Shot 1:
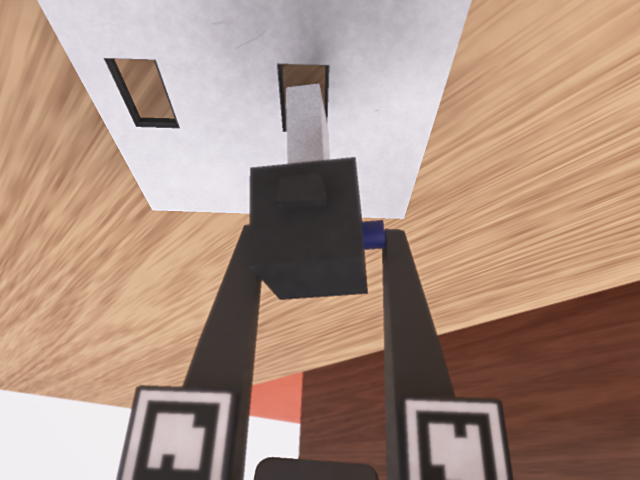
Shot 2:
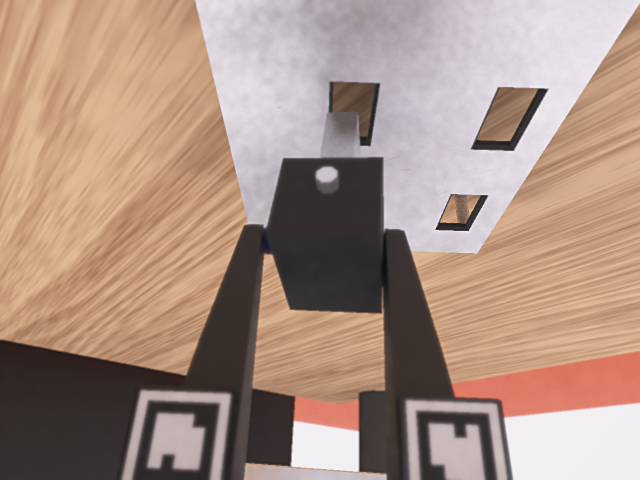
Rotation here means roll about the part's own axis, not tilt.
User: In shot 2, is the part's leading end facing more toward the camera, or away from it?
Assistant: away
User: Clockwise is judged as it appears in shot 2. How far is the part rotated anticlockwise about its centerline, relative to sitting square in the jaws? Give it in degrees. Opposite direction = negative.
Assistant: 7
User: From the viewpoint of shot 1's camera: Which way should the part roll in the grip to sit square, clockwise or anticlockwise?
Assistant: clockwise
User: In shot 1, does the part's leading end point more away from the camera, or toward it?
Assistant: away
